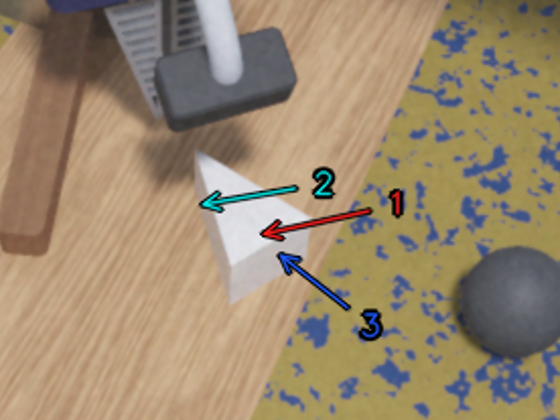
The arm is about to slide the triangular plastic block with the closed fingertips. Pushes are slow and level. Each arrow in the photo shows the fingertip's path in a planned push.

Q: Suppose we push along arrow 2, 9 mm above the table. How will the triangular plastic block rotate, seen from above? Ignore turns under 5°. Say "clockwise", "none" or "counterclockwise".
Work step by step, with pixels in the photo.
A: The push goes from (295, 188) to (203, 204).
In the photo, it goes mostly left.
The center of mass is at (244, 231). Projected to the push's height, it's at (243, 242).
The push's line passes above the center of mass.
Pushing left, above the center of mass, turns it counterclockwise.
Answer: counterclockwise
